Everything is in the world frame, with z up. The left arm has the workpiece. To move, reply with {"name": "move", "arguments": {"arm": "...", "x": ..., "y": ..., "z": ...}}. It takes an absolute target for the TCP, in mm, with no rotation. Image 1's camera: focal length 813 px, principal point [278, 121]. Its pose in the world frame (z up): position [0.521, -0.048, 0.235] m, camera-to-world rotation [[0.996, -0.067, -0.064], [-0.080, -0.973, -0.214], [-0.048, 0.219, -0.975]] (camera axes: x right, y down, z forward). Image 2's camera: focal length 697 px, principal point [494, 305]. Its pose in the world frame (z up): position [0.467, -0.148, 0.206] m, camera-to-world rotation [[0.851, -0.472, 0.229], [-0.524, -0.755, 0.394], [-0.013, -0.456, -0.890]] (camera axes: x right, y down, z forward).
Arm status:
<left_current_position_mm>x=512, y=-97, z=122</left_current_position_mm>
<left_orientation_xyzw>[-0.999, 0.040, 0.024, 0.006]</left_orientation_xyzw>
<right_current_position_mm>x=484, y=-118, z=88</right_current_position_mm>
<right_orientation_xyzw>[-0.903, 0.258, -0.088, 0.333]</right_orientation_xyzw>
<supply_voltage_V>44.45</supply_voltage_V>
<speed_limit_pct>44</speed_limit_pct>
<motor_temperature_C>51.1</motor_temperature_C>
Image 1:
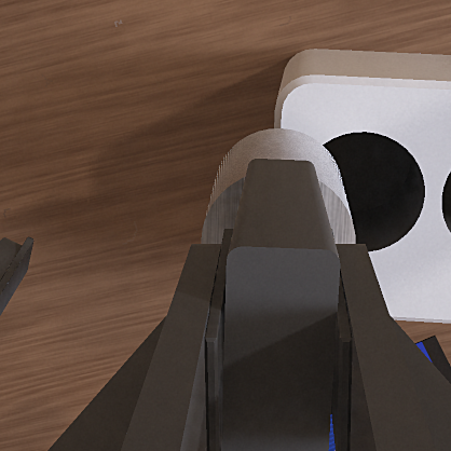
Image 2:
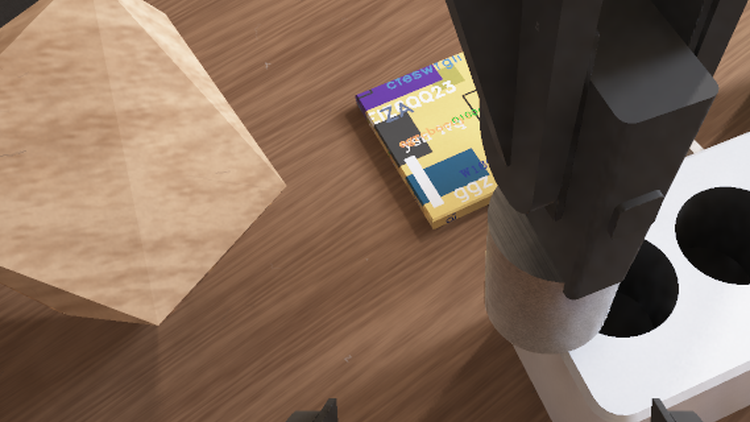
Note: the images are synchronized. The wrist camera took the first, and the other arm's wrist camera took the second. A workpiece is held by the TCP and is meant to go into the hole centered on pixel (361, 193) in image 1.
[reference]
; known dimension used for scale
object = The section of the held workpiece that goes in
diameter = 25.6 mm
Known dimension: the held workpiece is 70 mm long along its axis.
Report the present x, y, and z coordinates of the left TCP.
x=512, y=-97, z=122

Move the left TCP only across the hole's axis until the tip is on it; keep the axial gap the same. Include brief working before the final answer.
Now at x=512, y=-97, z=122
Move by x=17, y=-3, z=0
x: 512 + 17 = 529
y: -97 - 3 = -100
z: 122 + 0 = 122
=> {"name": "move", "arguments": {"arm": "left", "x": 529, "y": -100, "z": 122}}

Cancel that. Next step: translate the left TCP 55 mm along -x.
{"name": "move", "arguments": {"arm": "left", "x": 457, "y": -97, "z": 122}}
